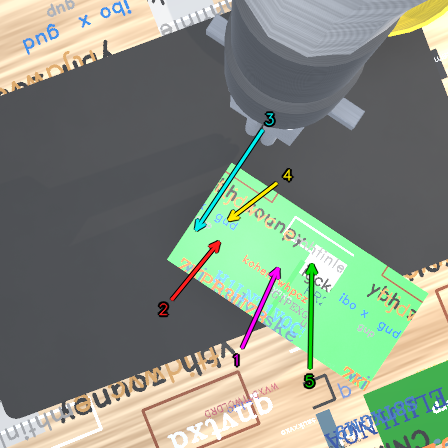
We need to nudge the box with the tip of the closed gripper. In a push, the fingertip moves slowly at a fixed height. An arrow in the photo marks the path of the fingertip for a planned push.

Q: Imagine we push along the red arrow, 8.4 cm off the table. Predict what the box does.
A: It slides, and turns clockwise by about 20° (seen from above).
